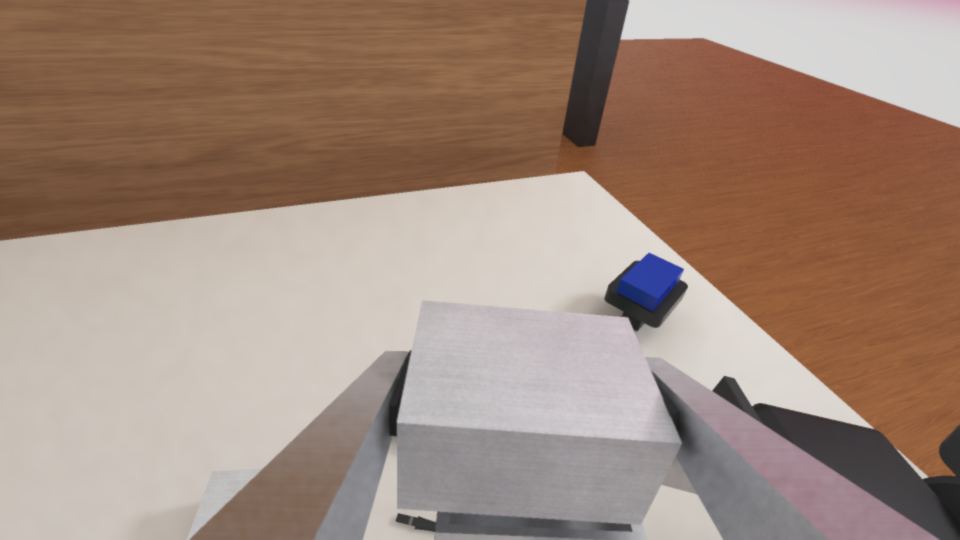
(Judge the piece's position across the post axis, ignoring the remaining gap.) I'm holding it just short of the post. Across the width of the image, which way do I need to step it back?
To the right.
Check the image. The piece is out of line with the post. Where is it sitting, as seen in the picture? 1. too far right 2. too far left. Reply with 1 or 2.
2
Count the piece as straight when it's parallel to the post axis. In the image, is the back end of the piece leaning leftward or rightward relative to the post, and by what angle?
Rightward, 2°
